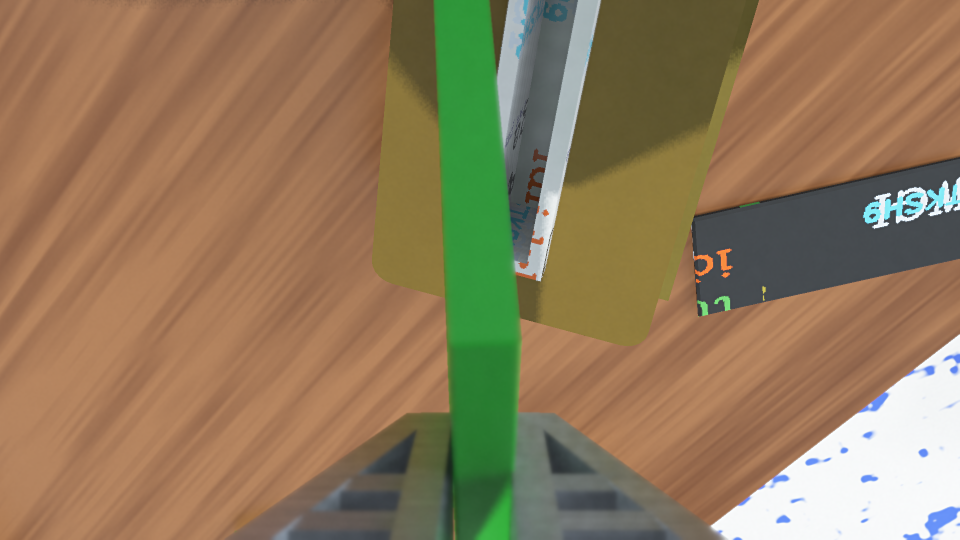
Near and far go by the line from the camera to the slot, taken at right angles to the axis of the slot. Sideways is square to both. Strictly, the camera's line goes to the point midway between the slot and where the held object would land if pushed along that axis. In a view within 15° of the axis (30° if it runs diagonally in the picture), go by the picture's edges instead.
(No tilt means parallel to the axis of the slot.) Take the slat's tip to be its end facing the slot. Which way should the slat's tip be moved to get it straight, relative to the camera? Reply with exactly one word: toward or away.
away

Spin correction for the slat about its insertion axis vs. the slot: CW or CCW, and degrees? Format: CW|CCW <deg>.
CW 6

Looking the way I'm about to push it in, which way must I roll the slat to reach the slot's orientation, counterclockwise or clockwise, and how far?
Clockwise, 6°.

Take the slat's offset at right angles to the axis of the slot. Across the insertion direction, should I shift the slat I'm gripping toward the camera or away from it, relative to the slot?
I should shift it toward the camera.

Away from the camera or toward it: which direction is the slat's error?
Away from the camera.

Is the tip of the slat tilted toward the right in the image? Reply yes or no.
no
